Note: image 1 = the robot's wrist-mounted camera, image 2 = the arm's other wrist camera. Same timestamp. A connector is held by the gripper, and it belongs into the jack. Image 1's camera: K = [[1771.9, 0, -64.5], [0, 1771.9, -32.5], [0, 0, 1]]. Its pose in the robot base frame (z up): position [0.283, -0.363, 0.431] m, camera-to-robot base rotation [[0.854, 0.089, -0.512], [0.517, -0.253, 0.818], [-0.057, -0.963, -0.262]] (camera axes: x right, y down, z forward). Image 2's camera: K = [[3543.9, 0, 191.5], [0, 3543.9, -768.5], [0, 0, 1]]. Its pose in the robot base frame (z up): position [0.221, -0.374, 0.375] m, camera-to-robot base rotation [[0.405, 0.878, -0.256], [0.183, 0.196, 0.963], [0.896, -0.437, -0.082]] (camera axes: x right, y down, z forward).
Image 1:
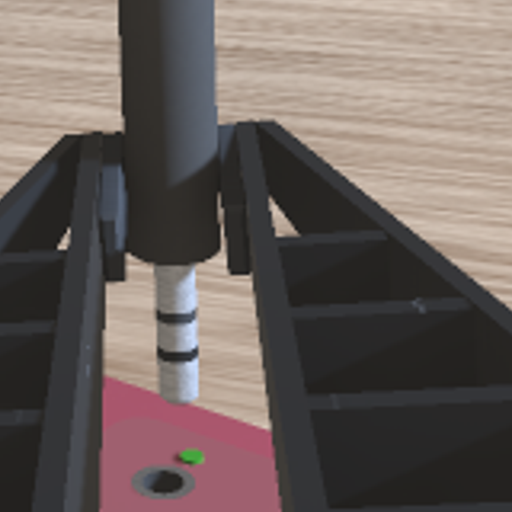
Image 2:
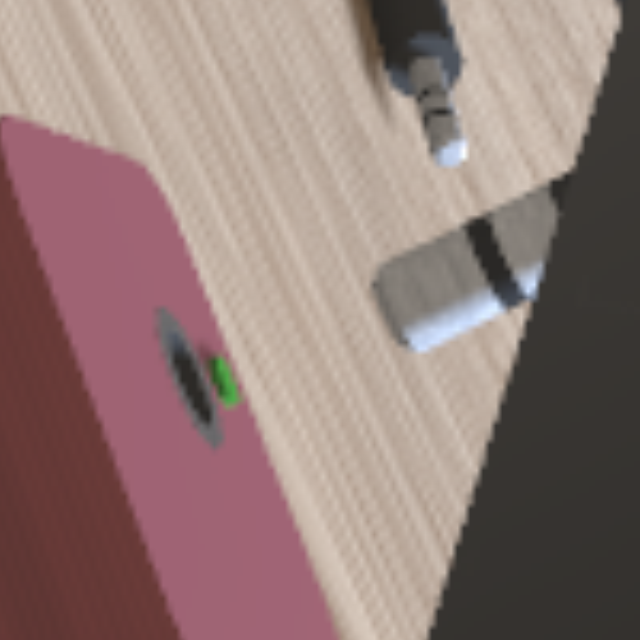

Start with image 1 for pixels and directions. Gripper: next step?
Shift the connector 2 mm to the left and 1 mm nearer to the camera. Then guide it straight in.
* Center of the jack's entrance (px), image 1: (163, 482)
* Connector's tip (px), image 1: (179, 398)
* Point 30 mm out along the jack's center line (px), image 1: (154, 162)
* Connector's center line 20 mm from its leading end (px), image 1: (171, 181)
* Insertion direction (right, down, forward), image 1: [0.06, 0.96, 0.26]
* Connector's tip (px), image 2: (386, 315)
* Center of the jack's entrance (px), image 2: (188, 378)
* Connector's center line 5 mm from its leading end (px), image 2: (504, 257)
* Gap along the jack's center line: 8 mm
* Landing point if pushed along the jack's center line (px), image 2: (206, 397)
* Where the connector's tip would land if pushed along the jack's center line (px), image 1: (180, 475)
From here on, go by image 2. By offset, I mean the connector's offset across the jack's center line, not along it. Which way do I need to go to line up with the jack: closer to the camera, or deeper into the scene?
Closer to the camera.
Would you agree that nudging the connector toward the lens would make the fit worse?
No
